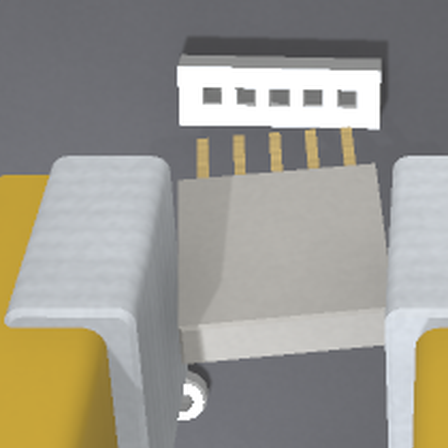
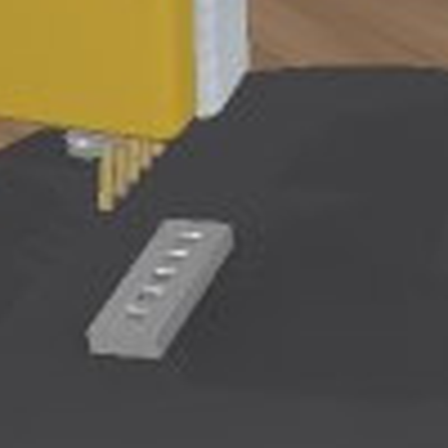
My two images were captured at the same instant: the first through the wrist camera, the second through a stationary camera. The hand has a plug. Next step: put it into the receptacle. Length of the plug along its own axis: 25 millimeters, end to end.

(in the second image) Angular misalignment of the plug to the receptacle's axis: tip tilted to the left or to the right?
Left

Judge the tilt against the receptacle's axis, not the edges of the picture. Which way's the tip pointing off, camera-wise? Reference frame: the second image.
Toward the camera.

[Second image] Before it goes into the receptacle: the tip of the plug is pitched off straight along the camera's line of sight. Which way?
Toward the lens

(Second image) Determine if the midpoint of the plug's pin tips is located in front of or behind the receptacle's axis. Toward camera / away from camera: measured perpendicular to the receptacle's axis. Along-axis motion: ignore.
Behind

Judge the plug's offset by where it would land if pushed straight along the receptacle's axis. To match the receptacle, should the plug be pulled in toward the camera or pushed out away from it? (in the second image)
Pulled in

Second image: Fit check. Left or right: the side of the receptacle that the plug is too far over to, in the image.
Left

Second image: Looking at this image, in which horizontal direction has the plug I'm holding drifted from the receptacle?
To the left.

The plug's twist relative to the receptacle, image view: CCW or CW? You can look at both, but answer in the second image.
CCW
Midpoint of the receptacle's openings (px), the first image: (279, 97)
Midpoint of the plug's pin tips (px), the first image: (274, 136)
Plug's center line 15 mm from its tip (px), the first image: (282, 248)
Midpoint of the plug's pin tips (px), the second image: (132, 179)
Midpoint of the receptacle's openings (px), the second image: (161, 275)
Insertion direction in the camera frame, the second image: [0.07, 0.81, 0.58]
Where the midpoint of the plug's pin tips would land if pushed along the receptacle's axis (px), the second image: (146, 271)
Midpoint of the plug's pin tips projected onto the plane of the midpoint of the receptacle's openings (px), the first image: (283, 83)
